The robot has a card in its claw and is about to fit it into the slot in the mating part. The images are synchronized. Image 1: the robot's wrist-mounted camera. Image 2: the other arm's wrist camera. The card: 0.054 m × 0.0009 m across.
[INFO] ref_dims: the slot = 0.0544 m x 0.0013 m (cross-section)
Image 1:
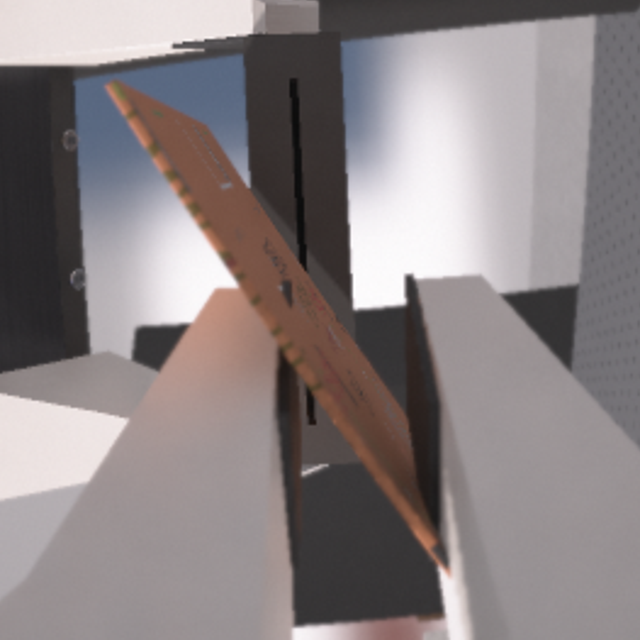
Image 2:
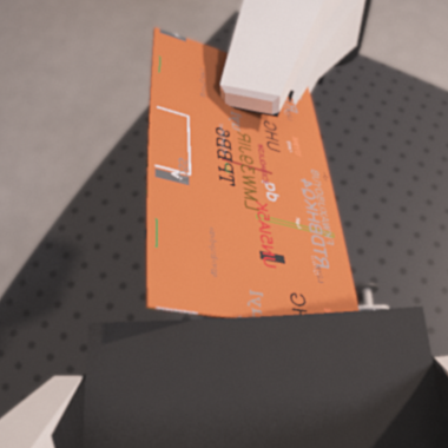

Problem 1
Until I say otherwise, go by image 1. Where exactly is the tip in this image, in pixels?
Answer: x=302, y=272

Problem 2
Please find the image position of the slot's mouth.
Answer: x=302, y=255

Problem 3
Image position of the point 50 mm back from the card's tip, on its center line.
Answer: x=308, y=319

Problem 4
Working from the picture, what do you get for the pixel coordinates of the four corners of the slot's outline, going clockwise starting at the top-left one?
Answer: x=289, y=85, x=298, y=84, x=315, y=418, x=307, y=418

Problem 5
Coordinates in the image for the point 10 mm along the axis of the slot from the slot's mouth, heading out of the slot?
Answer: x=302, y=265

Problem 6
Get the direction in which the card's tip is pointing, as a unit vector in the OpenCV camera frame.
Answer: [-0.07, 0.10, 0.99]

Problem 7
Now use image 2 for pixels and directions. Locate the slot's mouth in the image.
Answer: x=256, y=329

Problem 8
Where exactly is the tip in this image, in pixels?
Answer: x=268, y=323

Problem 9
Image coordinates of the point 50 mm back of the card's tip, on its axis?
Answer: x=245, y=143

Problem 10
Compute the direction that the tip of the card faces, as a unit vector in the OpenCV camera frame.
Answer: [0.12, 0.87, -0.47]

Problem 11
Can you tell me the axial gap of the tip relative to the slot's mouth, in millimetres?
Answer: 1 mm

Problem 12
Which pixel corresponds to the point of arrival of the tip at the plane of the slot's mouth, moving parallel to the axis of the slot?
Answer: x=268, y=328

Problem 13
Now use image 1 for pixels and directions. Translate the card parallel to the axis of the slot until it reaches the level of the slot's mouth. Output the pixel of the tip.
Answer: x=302, y=271

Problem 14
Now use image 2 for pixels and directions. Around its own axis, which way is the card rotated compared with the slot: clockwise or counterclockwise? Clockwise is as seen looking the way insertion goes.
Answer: Counterclockwise

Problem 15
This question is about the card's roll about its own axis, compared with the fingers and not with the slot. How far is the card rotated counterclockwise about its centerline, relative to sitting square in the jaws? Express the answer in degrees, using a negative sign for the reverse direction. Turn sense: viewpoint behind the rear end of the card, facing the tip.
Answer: 31
